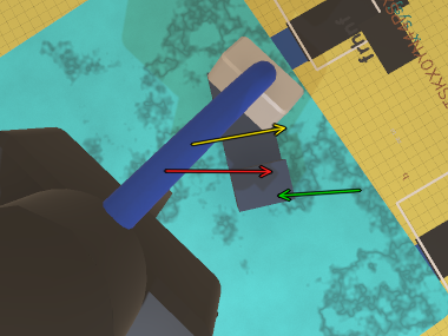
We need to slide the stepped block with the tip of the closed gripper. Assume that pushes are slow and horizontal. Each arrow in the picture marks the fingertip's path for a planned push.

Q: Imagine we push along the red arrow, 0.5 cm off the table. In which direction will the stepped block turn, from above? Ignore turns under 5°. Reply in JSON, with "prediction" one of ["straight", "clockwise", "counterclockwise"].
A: {"prediction": "counterclockwise"}
